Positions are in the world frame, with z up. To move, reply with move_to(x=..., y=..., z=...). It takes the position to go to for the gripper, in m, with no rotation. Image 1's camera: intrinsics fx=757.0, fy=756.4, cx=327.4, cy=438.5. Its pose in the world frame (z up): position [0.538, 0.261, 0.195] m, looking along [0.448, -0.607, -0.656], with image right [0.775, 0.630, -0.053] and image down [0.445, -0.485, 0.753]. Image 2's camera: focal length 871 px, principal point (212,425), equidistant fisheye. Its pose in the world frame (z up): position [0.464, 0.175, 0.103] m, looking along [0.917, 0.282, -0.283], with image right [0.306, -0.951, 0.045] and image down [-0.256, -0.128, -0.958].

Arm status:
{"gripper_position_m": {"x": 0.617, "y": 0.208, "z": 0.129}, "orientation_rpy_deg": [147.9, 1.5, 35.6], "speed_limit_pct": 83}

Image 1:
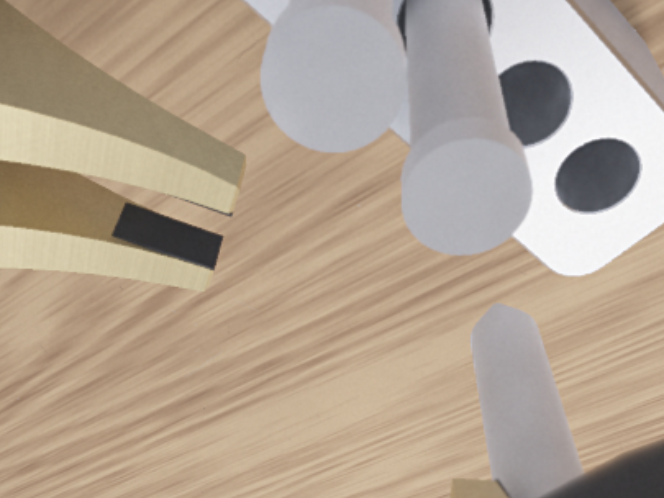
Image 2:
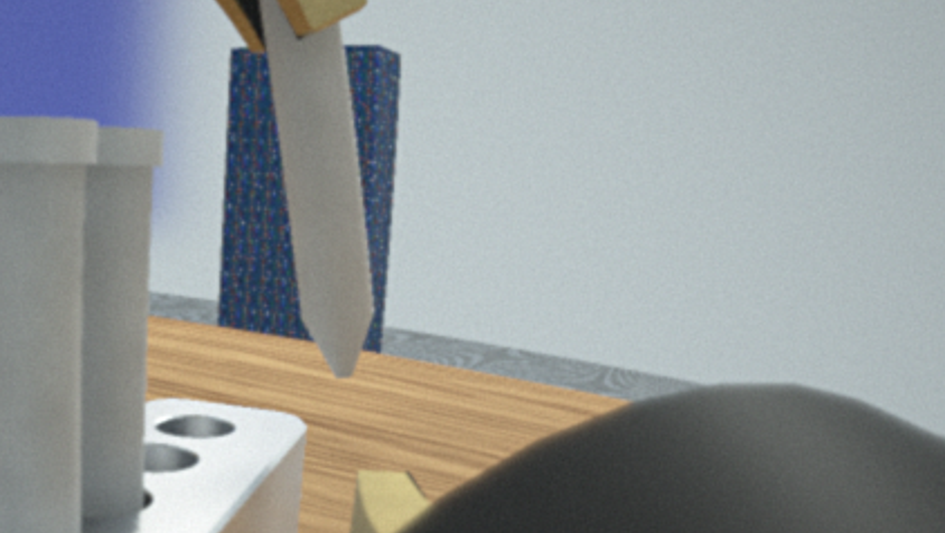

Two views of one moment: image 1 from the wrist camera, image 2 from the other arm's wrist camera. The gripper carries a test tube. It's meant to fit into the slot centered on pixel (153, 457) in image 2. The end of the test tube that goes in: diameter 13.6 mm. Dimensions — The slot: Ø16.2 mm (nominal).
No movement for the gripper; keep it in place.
move_to(x=0.617, y=0.208, z=0.129)
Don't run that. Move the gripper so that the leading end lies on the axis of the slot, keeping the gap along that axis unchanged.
move_to(x=0.593, y=0.237, z=0.129)
